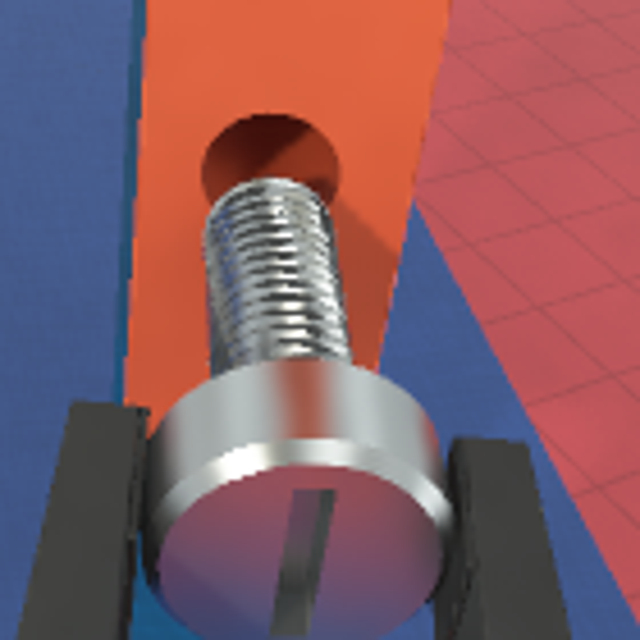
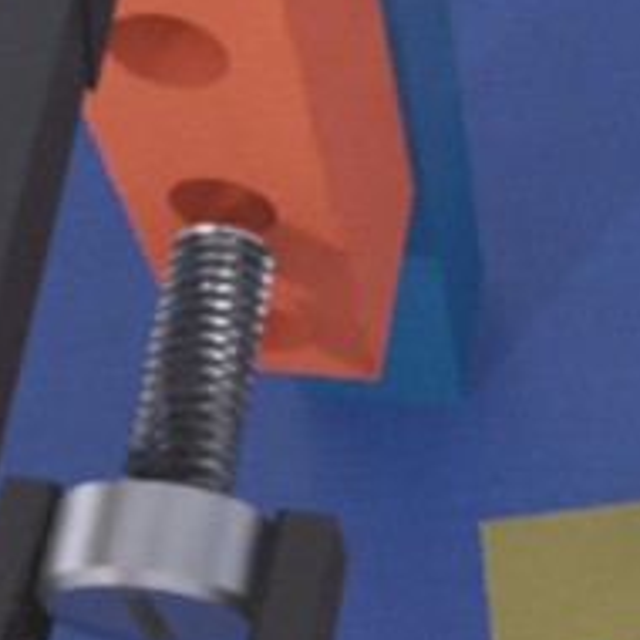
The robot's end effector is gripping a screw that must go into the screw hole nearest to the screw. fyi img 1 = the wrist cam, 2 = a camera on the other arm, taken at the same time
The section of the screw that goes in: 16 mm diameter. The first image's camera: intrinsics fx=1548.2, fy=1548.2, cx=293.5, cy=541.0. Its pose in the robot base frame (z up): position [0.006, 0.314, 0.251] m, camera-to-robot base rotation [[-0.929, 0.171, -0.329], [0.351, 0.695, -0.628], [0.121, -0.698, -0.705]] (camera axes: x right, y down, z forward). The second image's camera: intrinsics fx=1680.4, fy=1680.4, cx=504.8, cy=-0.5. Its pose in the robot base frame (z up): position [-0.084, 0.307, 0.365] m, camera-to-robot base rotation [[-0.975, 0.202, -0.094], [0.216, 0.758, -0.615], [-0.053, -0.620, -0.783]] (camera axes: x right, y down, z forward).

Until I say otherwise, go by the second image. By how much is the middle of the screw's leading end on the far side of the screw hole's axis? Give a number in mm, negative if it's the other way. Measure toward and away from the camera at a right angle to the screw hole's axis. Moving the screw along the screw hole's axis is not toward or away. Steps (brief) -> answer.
The second image: tip at x=224, y=247, screw hole at x=222, y=207
The first image: tip at x=268, y=229, screw hole at x=270, y=175
Let g be the gap along the axis, d the offset away from the second image's camera, and s the offset to the right in the second image
s ≈ 1.8 mm
In the second image it looks 5.7 mm out along the axis: 0.88 g + 0.48 d = 5.7
In the first image it looks 6.3 mm out along the axis: 0.53 g + 0.77 d + 0.36 s = 6.3
Solving: g = 4.0 mm, d = 4.6 mm
Answer: 4.6
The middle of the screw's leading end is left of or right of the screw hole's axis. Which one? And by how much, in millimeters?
right, 1.8 mm
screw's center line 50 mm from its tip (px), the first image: x=297, y=525
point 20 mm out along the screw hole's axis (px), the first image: x=272, y=274
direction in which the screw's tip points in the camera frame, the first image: [-0.07, -0.72, 0.69]
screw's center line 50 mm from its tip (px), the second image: x=158, y=577
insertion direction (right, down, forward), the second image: [0.12, -0.78, 0.61]
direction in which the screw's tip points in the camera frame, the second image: [0.07, -0.79, 0.61]
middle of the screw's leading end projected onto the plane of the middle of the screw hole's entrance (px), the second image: x=230, y=225
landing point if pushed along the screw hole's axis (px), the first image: x=268, y=211
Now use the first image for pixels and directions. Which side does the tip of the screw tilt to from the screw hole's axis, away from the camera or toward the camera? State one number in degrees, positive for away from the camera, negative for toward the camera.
-1
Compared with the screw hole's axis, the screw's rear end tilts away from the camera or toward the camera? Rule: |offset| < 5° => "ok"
ok
